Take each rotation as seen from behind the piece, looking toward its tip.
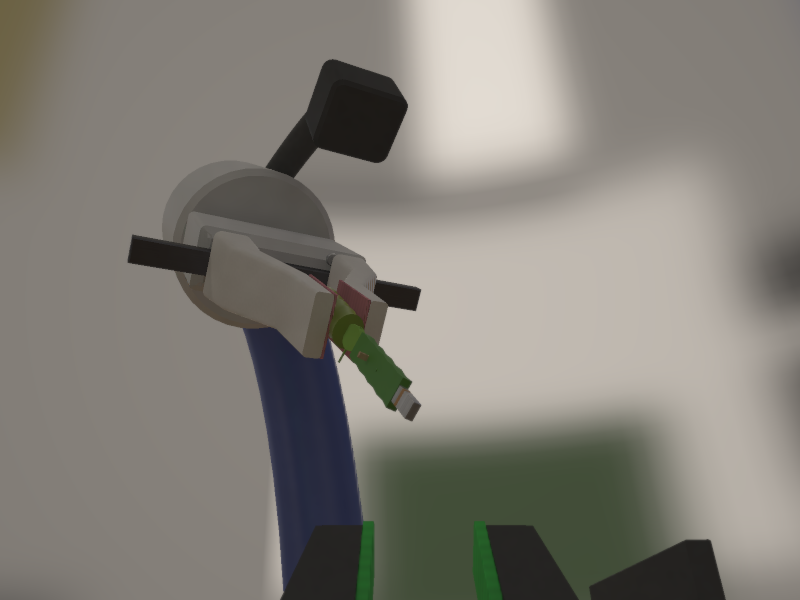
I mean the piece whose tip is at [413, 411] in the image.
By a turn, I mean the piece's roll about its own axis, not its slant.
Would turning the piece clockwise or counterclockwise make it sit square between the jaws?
clockwise
